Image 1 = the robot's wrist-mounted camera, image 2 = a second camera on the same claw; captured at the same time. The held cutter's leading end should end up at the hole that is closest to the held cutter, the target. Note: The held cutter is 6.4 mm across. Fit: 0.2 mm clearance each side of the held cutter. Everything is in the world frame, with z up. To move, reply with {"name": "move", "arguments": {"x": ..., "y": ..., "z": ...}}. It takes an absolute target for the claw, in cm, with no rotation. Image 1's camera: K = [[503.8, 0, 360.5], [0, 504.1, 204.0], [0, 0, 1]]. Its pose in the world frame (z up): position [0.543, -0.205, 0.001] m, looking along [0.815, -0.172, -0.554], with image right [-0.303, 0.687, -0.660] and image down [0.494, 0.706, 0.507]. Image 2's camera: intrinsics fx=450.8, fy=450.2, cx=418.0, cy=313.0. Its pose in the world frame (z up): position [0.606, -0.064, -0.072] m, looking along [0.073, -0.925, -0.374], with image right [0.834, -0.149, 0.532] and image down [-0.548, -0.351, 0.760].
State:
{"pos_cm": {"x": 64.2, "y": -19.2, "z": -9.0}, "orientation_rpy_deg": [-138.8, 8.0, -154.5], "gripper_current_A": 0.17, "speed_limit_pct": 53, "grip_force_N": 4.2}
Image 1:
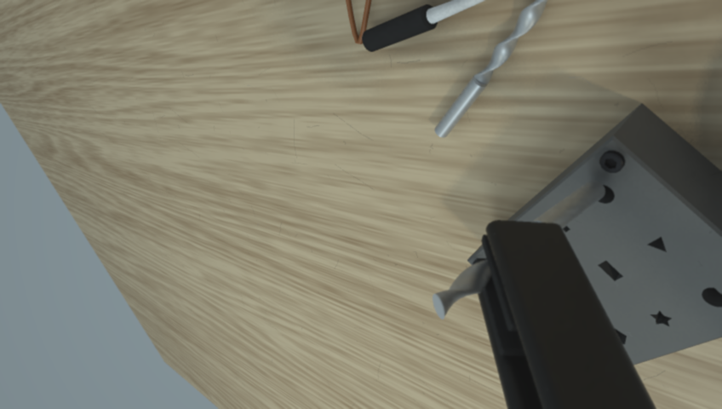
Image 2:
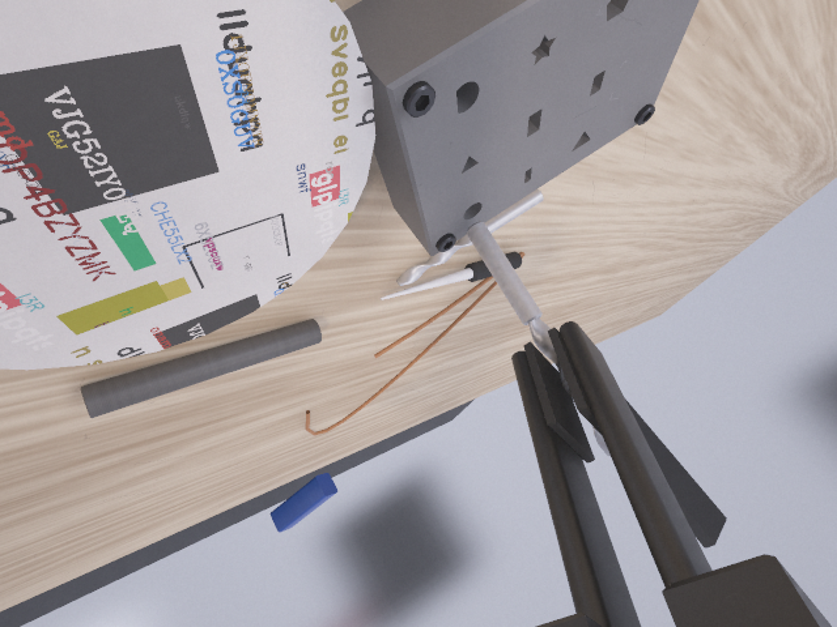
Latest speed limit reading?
53%
